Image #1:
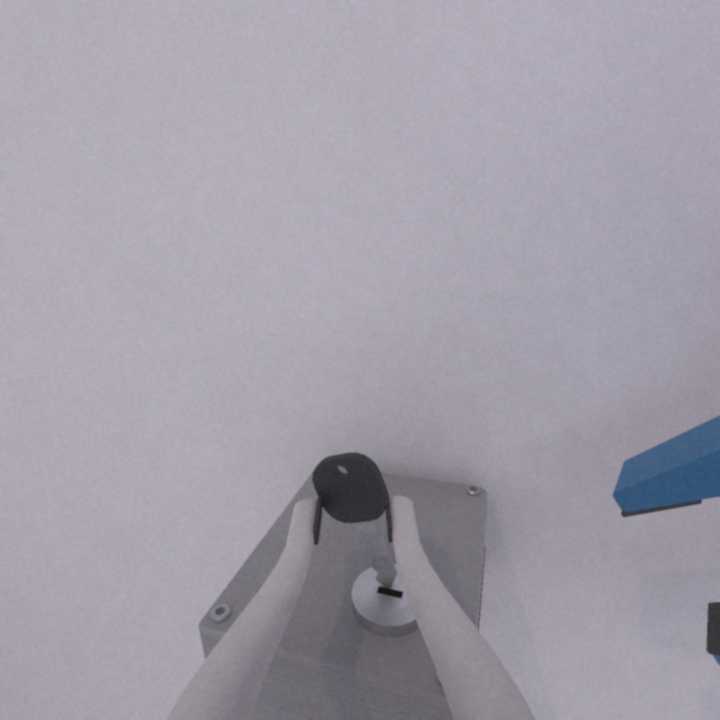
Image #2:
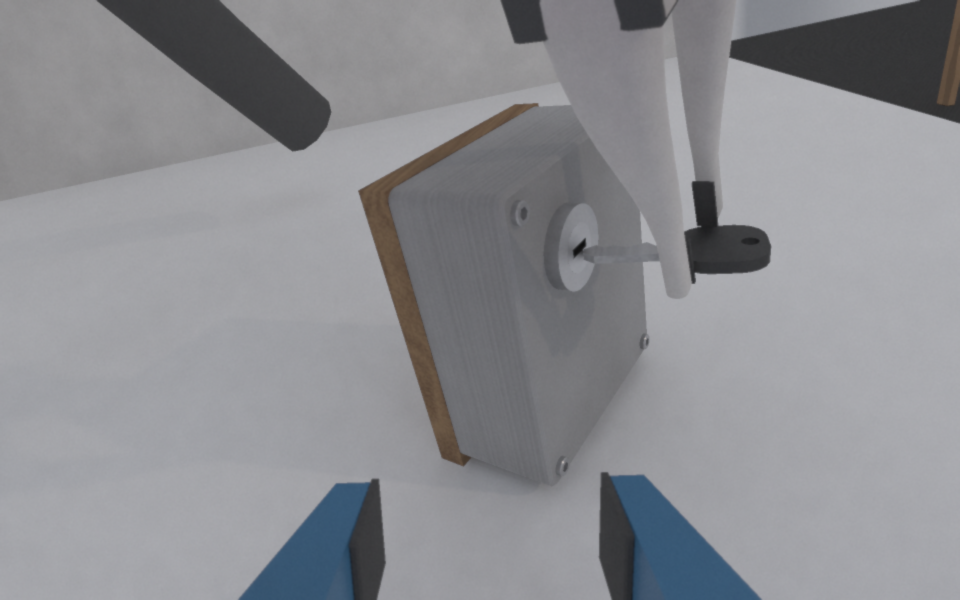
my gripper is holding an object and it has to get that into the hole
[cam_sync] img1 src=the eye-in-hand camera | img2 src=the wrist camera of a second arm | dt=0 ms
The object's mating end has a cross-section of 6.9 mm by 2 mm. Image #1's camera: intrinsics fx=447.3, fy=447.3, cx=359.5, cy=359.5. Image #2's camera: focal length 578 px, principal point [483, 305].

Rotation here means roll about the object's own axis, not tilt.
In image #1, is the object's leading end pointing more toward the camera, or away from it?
away
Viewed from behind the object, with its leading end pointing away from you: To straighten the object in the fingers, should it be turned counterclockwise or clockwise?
counterclockwise
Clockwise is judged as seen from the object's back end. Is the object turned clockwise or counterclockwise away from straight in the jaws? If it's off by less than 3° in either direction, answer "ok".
clockwise
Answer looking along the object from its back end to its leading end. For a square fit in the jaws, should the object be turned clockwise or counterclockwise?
counterclockwise
